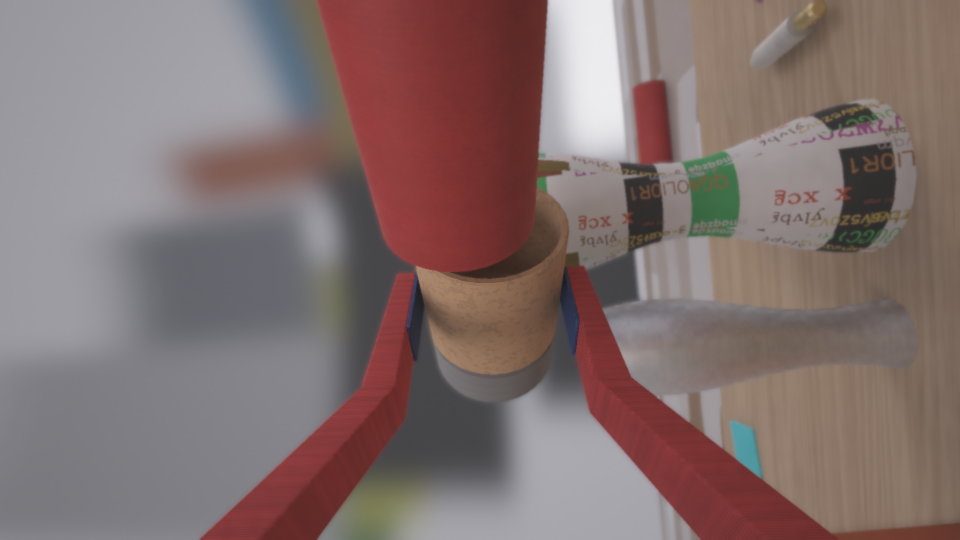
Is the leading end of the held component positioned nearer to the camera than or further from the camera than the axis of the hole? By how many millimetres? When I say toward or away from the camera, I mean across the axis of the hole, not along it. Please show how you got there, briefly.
Leading end at (458, 215), hole at (488, 223)
Gap along the axis ≈ 8.9 mm
Pushed straight in, it lands at (462, 250)
Its miss has a component of 25.1 px nearer to the camera
Scale that way ≈ 3.56 px/mm
Offset = 25.1 / 3.56 = 7.1 mm
Answer: nearer, 7.1 mm
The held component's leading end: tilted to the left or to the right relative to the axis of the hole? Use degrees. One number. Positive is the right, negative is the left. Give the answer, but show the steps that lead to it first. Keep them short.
Leading end at (458, 215)
30 mm back along its center line: (438, 31)
If it were straight, that would be at (437, 31)
The difference has a component of 0.7 px to the right
At about 8.06 px/mm, that's 0.7 / 8.06 = 0.1 mm
Its back end leans asin(0.1 / 30) = 0° that way
Answer: 0
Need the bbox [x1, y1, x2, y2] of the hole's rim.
[416, 179, 561, 278]
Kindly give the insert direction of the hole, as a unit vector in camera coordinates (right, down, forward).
[0.05, 0.67, 0.74]
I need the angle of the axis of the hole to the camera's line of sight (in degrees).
48°
